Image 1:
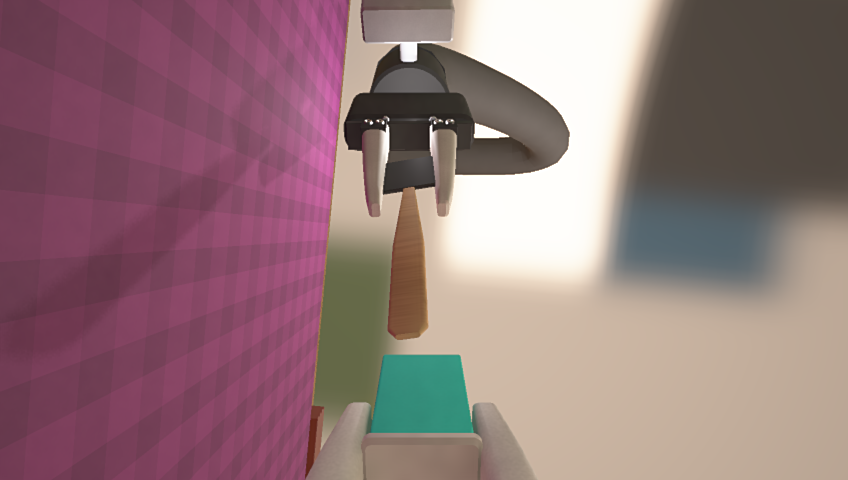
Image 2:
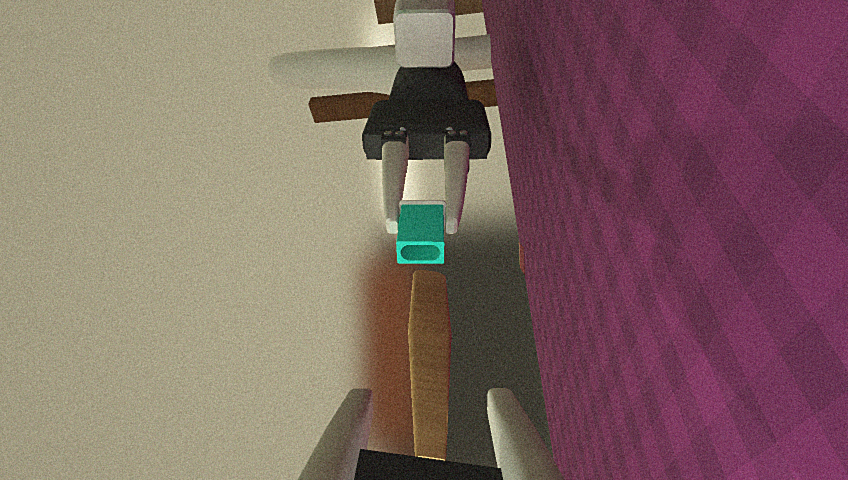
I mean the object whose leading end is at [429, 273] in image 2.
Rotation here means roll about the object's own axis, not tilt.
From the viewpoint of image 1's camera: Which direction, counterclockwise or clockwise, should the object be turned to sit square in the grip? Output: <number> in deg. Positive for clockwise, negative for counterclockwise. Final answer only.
9
